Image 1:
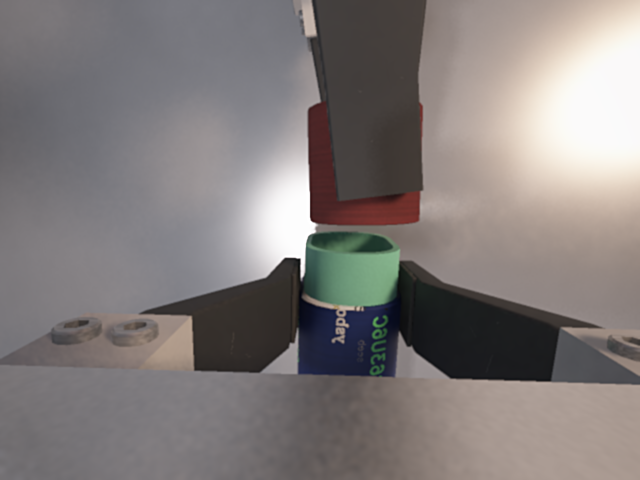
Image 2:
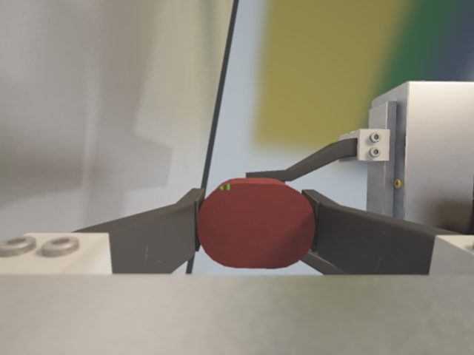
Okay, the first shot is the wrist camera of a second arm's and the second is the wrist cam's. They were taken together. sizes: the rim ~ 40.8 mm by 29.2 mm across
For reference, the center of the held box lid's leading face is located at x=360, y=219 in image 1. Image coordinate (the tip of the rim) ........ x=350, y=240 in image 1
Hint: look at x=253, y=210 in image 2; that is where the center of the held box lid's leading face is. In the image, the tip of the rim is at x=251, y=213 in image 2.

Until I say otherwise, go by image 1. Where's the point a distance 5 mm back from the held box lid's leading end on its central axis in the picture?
x=361, y=203

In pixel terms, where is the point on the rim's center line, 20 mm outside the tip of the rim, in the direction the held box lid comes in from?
x=353, y=179

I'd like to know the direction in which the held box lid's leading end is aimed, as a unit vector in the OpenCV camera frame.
[0.01, 0.99, 0.15]

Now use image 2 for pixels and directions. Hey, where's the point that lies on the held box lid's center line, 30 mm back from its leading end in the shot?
x=255, y=225

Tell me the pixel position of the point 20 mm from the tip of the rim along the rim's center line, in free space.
x=254, y=221

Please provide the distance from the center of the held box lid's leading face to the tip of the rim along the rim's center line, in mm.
7.3 mm

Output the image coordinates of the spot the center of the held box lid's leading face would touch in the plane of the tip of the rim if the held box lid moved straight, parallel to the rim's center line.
x=252, y=208

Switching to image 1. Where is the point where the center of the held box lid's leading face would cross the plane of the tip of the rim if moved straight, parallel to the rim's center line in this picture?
x=359, y=241

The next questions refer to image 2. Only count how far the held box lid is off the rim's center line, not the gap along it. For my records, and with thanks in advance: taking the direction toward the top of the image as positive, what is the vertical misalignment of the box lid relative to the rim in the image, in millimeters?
+3.1 mm

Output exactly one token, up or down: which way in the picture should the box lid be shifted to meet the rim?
down

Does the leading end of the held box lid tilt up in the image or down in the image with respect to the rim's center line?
Up

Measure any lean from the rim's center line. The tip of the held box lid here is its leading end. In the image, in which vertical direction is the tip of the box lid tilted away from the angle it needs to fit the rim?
Up

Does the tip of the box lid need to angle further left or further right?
Further left

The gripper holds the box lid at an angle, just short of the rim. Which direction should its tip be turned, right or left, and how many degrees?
Left, 2 degrees
